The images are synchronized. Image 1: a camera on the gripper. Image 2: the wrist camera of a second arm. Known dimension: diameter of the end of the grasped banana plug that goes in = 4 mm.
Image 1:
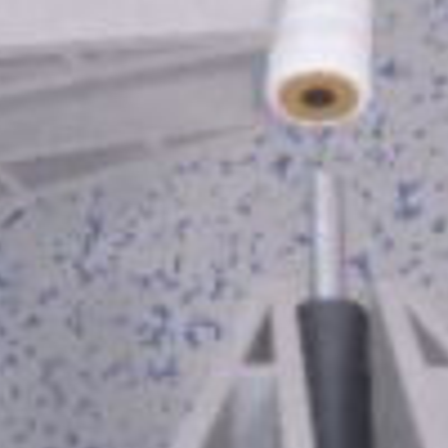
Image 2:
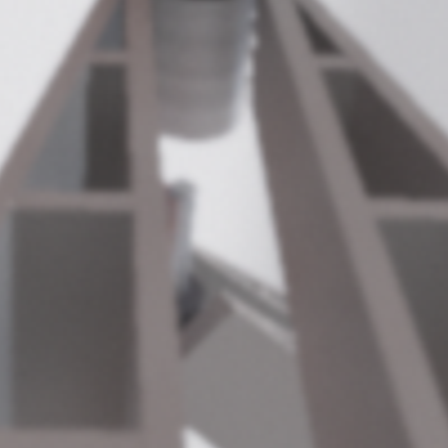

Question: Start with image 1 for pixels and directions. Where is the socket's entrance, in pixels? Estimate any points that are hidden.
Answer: (318, 97)
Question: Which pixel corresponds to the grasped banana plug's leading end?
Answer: (325, 176)
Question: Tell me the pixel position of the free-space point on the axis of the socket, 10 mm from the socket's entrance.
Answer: (315, 168)
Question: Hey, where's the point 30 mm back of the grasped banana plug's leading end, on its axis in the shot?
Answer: (330, 416)
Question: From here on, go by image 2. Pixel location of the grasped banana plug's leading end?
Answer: (182, 184)
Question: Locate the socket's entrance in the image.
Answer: (190, 114)
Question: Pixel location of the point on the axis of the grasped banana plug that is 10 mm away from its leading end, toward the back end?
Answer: (176, 245)
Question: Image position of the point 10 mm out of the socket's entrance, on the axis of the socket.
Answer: (185, 182)
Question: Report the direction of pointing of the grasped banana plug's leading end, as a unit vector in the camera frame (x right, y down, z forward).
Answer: [0.04, -0.82, -0.57]
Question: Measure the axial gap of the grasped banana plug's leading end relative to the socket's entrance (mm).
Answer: 11 mm
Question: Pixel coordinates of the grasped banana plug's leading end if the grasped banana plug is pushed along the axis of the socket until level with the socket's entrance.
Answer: (187, 108)
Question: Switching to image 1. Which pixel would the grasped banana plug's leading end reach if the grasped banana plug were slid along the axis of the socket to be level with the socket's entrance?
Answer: (327, 96)
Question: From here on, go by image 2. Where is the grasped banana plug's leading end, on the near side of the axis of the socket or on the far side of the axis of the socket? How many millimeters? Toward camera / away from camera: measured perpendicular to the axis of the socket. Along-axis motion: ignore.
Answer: Far side, 1 mm
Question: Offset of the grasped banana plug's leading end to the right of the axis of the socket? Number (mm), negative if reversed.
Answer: 0
